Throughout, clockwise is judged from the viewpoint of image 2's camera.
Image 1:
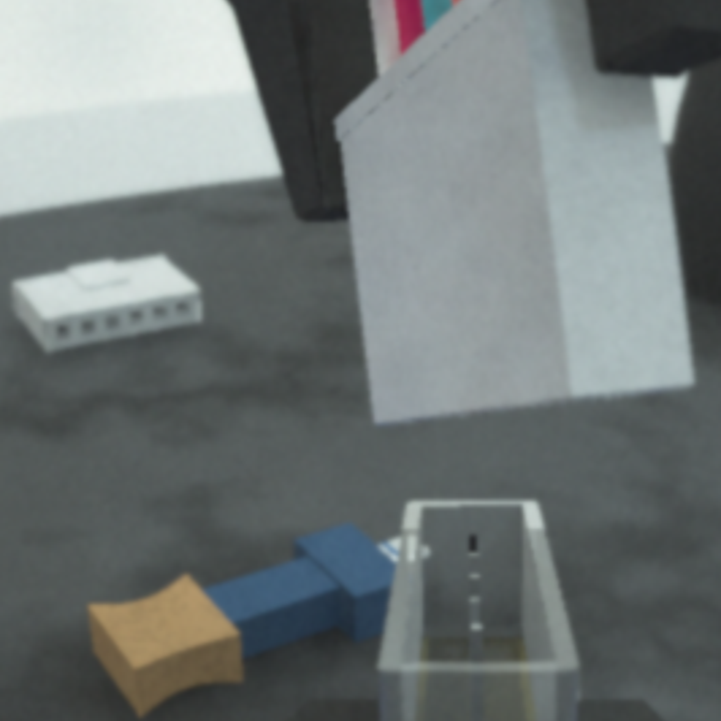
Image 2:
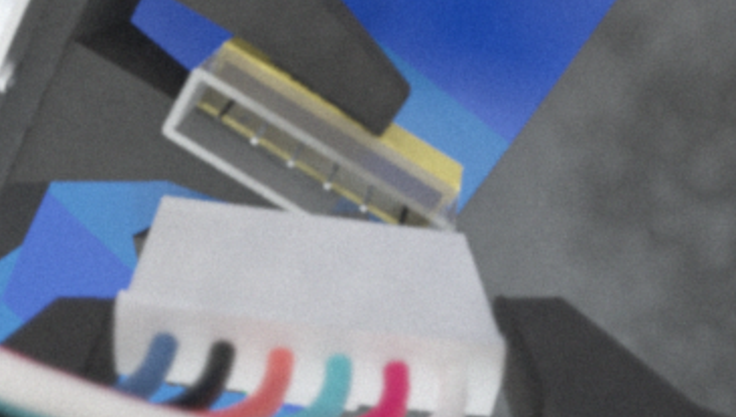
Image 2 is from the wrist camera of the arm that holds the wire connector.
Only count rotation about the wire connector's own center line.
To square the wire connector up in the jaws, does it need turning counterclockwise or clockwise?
Counterclockwise

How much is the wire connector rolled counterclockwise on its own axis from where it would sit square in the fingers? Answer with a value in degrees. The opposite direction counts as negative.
-7.9
